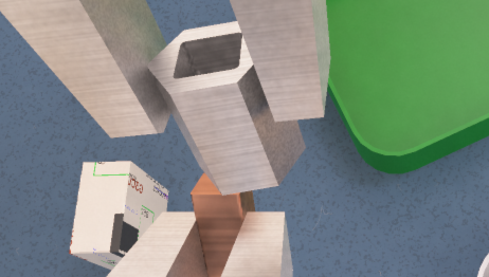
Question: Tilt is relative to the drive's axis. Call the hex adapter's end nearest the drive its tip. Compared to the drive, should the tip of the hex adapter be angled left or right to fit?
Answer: Left.

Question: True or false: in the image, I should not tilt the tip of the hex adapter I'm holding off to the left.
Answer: False

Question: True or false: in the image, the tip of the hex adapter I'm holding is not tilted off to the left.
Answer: True

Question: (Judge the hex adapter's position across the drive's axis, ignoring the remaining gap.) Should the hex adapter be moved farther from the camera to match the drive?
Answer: Yes

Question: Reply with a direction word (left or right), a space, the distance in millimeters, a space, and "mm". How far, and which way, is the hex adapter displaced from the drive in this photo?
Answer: right 6.5 mm

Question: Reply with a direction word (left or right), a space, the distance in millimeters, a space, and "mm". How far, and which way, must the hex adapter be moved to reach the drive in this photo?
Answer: left 6.5 mm

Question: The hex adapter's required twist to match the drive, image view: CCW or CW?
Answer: CW

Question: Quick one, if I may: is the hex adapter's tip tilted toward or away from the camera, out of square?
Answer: Away
